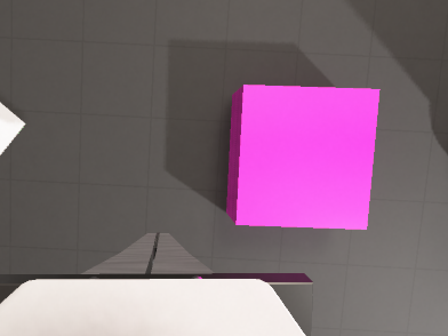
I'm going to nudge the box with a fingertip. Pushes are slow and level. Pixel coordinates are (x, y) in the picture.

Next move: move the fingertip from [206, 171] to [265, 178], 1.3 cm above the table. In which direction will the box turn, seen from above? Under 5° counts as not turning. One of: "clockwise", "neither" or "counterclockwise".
counterclockwise

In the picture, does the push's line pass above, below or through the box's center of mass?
Below it
